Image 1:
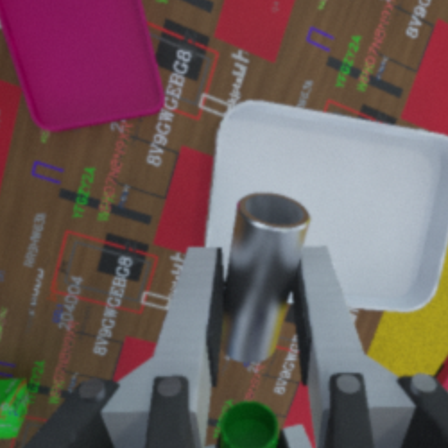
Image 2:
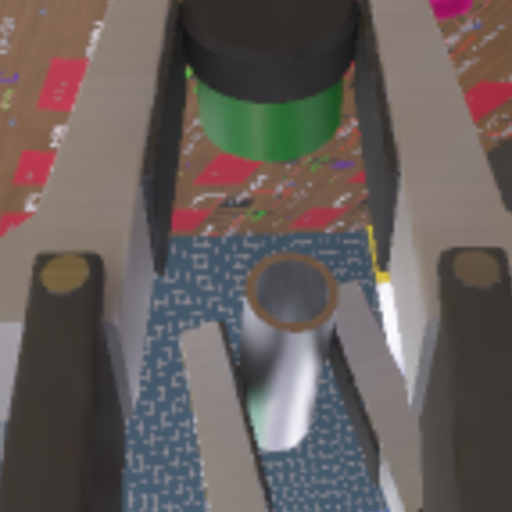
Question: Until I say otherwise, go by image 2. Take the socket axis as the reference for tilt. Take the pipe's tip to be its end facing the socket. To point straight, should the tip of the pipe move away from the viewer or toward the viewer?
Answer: toward

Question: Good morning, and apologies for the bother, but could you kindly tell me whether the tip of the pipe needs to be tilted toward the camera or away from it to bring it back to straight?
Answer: Toward

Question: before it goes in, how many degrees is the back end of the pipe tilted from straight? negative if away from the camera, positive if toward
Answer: +2°

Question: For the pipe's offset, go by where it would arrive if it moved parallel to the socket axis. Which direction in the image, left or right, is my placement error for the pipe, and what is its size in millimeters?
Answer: Right, 4.4 mm

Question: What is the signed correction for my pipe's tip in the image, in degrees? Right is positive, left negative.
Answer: -5°

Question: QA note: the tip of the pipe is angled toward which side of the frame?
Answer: Right

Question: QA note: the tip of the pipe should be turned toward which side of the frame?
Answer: Left
